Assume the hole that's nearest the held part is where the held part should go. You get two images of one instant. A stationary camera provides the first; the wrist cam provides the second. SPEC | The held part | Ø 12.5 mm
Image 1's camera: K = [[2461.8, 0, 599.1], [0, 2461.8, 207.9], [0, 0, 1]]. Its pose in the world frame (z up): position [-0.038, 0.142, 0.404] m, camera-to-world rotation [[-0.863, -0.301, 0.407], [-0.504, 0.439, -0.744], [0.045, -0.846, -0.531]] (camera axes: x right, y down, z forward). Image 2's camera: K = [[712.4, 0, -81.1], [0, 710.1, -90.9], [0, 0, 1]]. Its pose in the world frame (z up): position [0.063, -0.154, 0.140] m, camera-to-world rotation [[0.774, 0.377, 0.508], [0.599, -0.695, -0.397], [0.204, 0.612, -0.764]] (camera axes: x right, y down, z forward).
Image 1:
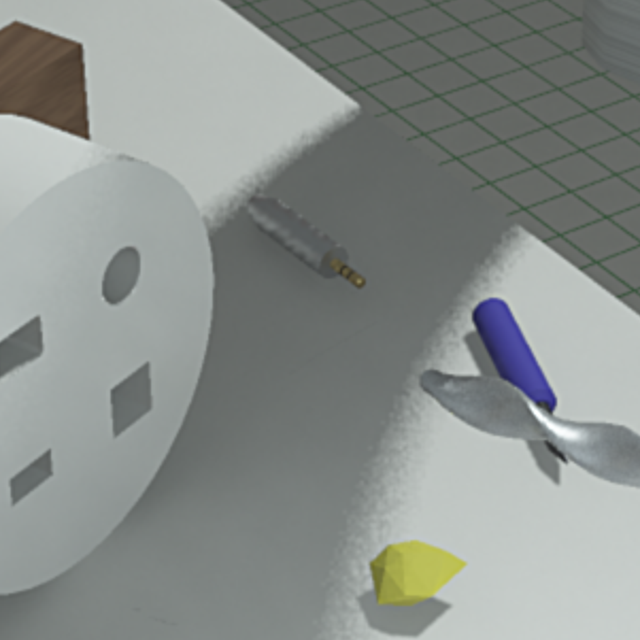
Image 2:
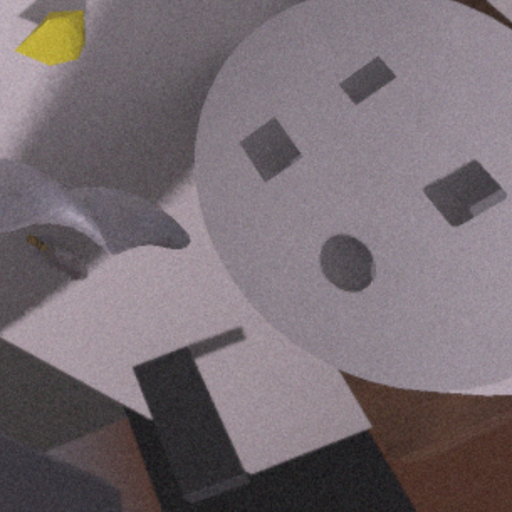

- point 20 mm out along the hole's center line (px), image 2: (310, 253)
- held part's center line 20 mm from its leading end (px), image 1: (507, 411)
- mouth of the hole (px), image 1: (122, 275)
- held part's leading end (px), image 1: (431, 381)
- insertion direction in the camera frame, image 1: [-0.86, -0.30, 0.40]
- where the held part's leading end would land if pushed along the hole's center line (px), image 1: (121, 260)
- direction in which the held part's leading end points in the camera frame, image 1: [-0.86, -0.30, 0.40]
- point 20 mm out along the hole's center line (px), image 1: (189, 302)
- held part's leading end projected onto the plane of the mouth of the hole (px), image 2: (357, 278)
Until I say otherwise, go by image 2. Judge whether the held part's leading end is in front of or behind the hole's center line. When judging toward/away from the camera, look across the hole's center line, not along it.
in front
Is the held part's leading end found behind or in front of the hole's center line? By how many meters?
0.0030 m in front
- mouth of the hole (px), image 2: (345, 262)
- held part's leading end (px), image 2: (164, 233)
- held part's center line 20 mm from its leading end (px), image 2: (104, 218)
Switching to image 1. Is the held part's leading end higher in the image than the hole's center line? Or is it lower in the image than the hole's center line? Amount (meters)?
0.0034 m higher
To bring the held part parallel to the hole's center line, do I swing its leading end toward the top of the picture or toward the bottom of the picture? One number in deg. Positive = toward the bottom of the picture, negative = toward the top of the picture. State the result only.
0
